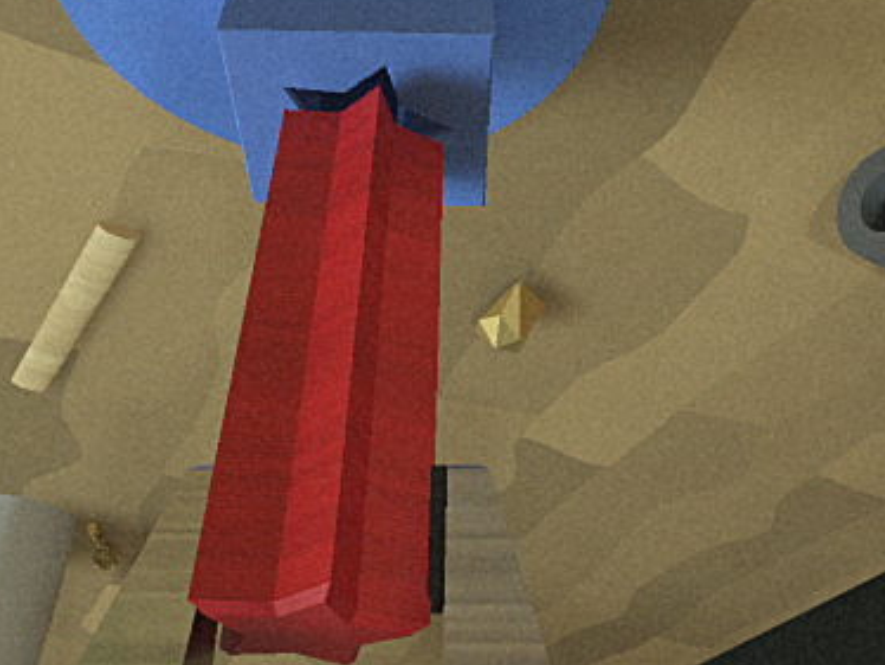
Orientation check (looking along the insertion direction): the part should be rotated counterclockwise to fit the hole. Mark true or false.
False
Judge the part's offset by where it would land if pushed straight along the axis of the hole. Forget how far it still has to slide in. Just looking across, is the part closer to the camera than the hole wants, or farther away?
closer
